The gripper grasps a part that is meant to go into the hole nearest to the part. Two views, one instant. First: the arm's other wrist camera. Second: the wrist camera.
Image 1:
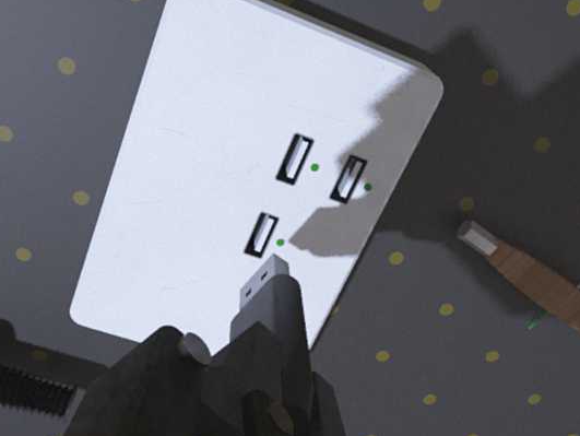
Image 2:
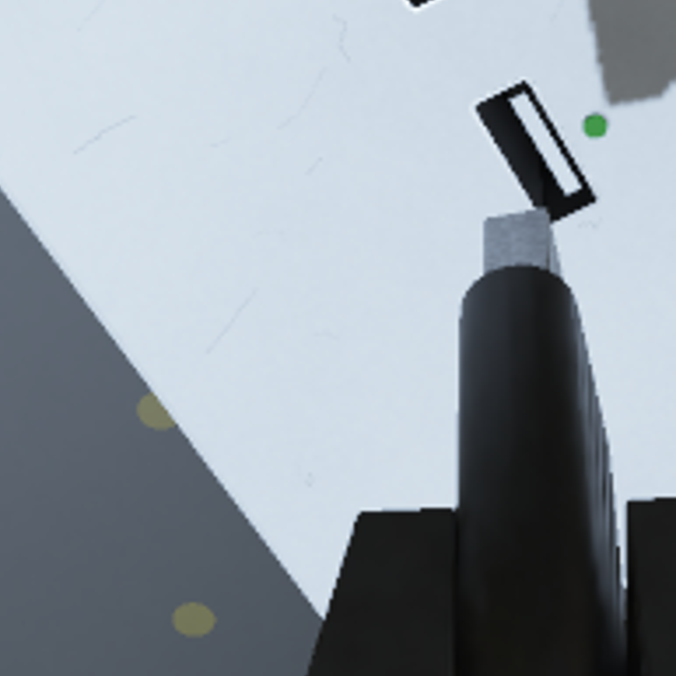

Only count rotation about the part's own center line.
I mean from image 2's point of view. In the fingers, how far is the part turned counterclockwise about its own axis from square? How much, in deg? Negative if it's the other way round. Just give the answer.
9

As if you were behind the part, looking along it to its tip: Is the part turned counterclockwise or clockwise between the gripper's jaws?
Counterclockwise
